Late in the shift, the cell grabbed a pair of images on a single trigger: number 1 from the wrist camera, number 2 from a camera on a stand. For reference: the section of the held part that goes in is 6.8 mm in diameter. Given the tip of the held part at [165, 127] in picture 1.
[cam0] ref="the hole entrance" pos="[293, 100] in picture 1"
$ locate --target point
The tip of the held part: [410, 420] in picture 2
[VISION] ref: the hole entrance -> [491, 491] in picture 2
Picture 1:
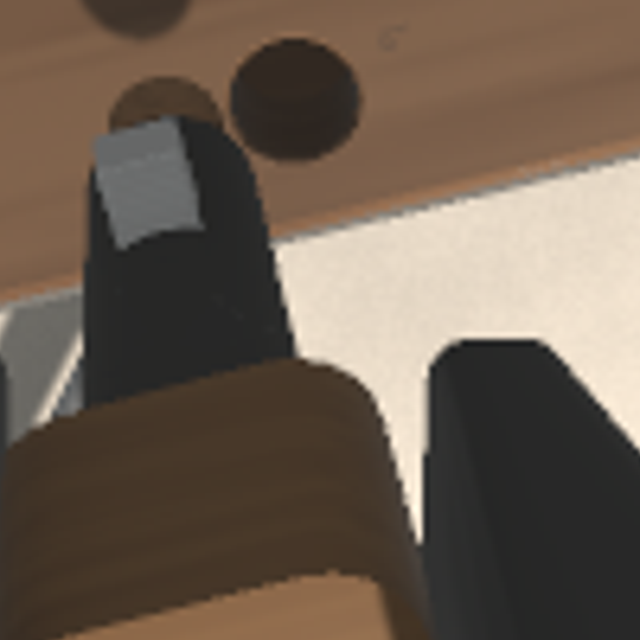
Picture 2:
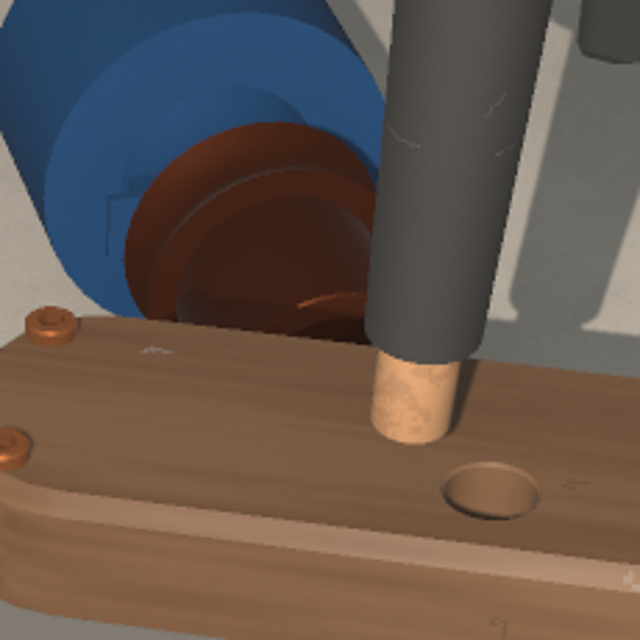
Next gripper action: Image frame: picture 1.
Swing the held part's rear end 3° left, pivoting on its tip. Move the held part 7.6 mm right. Then push it straight in.
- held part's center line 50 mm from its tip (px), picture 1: [213, 589]
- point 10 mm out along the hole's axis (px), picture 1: [297, 169]
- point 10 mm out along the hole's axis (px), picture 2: [502, 388]
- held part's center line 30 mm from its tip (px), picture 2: [457, 102]
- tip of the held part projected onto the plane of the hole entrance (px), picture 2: [406, 465]
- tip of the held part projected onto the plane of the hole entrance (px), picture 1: [166, 97]
